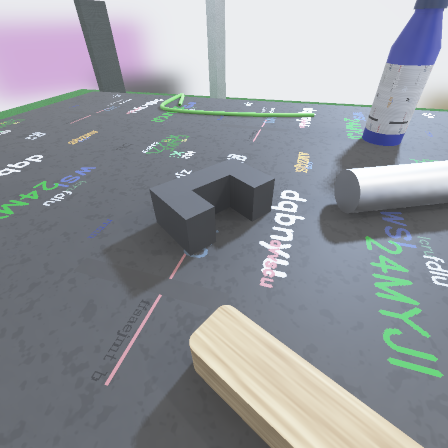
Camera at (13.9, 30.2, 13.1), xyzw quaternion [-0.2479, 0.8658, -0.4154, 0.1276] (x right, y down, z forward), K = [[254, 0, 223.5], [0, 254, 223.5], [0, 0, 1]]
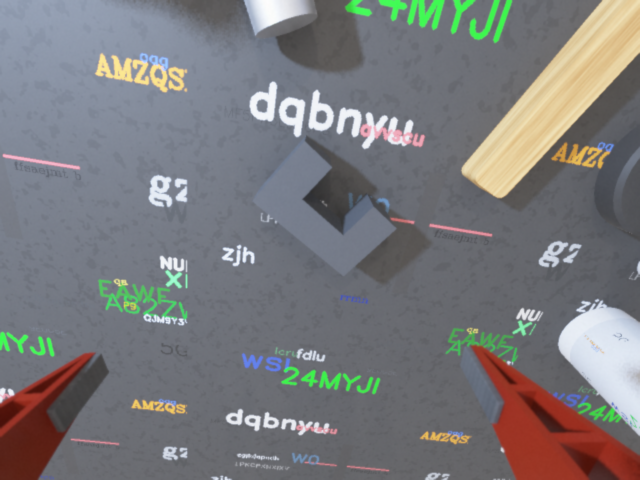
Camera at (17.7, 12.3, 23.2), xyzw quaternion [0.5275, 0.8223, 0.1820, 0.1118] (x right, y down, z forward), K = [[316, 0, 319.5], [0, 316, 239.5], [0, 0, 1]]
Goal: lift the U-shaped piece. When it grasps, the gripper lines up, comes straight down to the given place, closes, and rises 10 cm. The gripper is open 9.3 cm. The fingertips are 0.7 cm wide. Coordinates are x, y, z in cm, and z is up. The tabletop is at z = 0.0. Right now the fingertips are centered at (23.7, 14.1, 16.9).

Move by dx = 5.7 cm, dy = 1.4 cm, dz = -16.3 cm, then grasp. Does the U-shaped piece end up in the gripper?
No

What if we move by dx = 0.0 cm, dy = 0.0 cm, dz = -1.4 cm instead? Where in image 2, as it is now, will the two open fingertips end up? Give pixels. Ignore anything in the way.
(135, 326) and (443, 320)

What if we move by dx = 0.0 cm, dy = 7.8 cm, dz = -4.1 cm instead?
(354, 343) and (572, 339)
